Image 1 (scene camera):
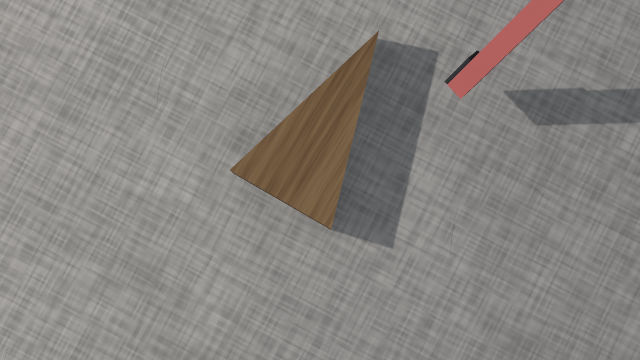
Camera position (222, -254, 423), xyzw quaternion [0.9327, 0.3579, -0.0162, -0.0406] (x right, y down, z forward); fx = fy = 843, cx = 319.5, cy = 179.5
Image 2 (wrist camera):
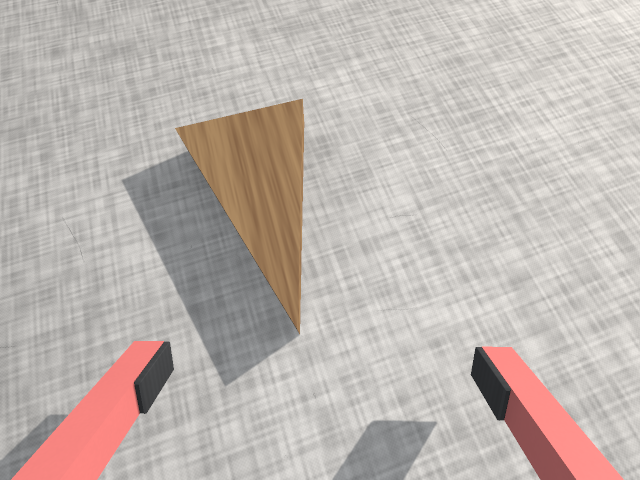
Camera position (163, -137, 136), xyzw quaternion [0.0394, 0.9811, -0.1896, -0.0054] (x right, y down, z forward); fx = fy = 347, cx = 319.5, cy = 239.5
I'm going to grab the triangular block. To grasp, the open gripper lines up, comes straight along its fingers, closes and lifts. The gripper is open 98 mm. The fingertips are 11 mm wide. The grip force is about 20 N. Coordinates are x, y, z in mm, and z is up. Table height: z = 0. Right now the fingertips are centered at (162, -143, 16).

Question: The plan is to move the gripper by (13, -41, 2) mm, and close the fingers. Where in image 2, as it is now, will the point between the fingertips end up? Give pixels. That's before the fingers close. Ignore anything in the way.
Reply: (278, 242)

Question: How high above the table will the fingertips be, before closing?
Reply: 19 mm

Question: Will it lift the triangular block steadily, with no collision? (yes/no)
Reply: no
